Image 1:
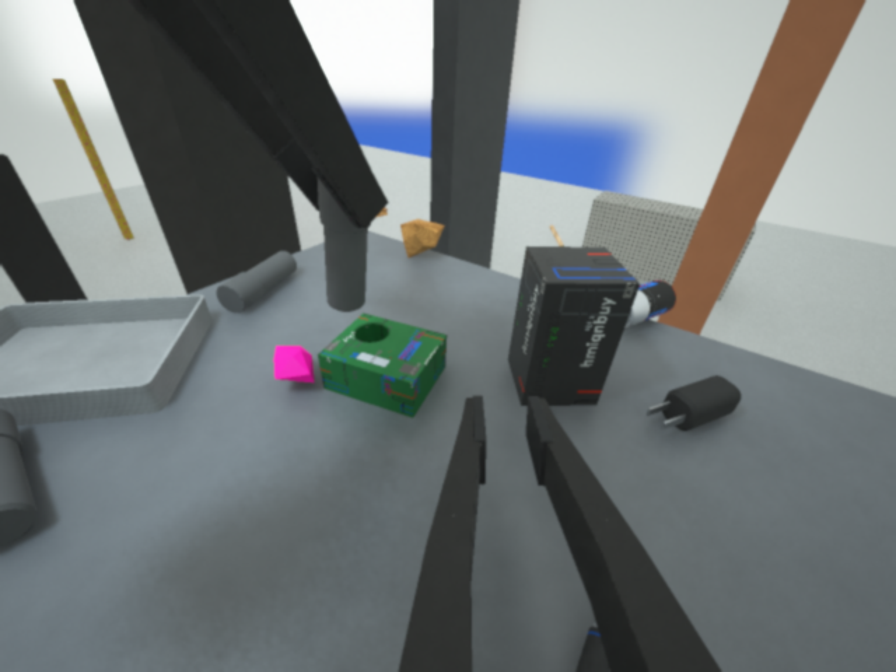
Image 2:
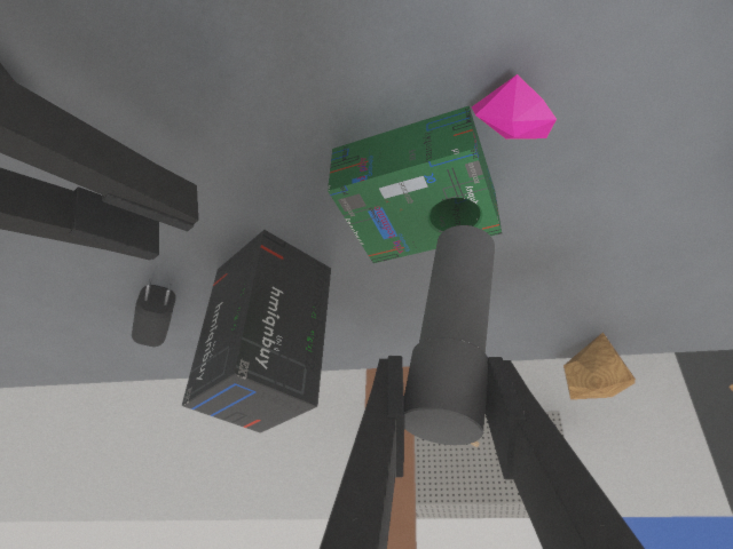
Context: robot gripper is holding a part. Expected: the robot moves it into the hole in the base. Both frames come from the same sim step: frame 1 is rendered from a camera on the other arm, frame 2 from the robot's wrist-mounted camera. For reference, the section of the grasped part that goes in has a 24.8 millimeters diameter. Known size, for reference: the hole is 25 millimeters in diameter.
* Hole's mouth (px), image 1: [371, 331]
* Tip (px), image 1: [346, 302]
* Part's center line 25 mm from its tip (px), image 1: [346, 270]
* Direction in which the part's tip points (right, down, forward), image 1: [-0.17, 0.73, 0.66]
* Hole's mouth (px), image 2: [455, 217]
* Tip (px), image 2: [466, 242]
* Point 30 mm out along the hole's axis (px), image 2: [459, 264]
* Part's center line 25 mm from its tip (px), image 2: [460, 287]
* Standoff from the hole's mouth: 0.0320 m
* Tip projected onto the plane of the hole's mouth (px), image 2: [460, 191]
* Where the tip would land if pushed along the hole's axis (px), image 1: [351, 341]

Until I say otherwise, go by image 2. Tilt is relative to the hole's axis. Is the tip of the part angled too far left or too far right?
Too far right

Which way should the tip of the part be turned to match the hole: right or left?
Left

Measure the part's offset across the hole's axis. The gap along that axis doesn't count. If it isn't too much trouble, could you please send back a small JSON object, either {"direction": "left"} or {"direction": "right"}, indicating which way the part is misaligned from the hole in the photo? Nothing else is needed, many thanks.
{"direction": "right"}

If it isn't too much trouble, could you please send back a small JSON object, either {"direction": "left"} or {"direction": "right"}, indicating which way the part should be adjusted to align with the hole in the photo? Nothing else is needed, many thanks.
{"direction": "left"}

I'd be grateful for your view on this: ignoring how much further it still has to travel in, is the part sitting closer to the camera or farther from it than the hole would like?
closer

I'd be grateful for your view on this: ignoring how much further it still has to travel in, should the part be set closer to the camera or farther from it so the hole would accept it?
farther
